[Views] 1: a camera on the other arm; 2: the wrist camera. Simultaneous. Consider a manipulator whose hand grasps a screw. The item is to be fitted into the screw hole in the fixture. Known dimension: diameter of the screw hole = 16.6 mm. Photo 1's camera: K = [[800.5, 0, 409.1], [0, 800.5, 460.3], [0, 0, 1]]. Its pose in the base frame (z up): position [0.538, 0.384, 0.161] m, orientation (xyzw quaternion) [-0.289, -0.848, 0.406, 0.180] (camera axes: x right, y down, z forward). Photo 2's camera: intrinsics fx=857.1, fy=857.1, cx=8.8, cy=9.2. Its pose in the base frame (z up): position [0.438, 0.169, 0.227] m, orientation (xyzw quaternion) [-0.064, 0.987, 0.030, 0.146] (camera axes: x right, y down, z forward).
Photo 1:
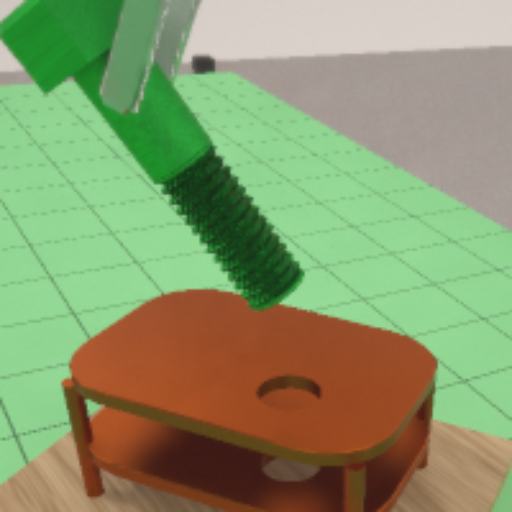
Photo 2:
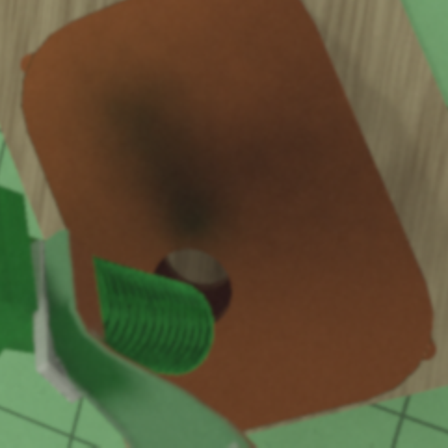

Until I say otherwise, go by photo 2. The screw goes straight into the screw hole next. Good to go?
No. Swing the screw's rear end 28 deg right and 20 deg away from the camera, pivoting on its tip. Shift the screw 1.0 mm right and 2.4 mm away from the camera. Then slide it straight in.
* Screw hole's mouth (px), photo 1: (289, 392)
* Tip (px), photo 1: (278, 291)
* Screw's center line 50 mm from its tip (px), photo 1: (134, 96)
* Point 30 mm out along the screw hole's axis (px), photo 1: (286, 283)
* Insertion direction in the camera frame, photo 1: [-0.07, 0.79, 0.61]
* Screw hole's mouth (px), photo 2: (191, 288)
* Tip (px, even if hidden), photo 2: (175, 328)
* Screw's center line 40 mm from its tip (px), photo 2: (42, 297)
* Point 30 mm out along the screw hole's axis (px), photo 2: (175, 349)
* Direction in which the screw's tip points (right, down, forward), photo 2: [0.62, 0.37, 0.69]
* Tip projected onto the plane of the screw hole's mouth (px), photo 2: (189, 276)
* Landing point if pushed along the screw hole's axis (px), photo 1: (281, 388)
